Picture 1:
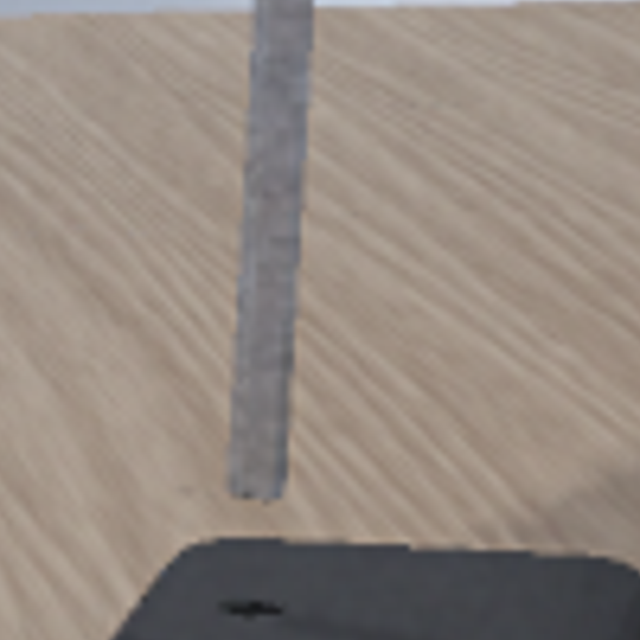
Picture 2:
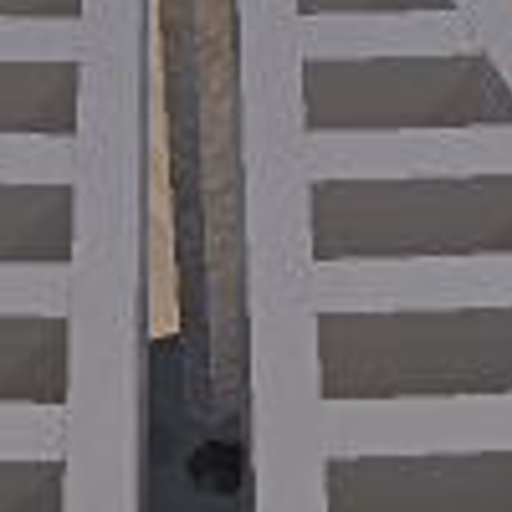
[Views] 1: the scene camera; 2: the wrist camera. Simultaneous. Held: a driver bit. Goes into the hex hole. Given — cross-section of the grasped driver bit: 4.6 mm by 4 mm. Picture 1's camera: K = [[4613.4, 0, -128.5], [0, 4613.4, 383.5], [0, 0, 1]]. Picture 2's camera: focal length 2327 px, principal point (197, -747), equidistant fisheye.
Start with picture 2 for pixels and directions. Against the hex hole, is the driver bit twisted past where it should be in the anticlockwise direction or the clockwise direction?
clockwise
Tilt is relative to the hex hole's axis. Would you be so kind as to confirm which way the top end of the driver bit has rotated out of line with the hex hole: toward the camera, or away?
Toward
